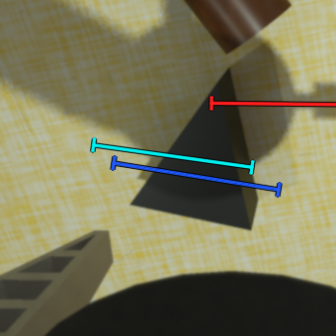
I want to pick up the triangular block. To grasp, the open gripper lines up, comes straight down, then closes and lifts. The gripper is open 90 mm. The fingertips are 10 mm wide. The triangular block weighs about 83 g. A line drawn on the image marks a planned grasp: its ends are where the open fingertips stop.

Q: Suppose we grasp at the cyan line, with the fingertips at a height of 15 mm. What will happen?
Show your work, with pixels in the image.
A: Open fingertips: (93, 145) and (251, 167)
Way in: clear.
The fingers overlap it by 19 mm from their tips.
Width at the pads: 52 mm
Once gripped, the pads press on it about 25° from head-on.
Weight: about 83 g
Center of mass: (206, 161), 1 mm horizontally from the middle of where it's gripped
The pads can hold that.
Answer: It's held firmly, and lifts cleanly.
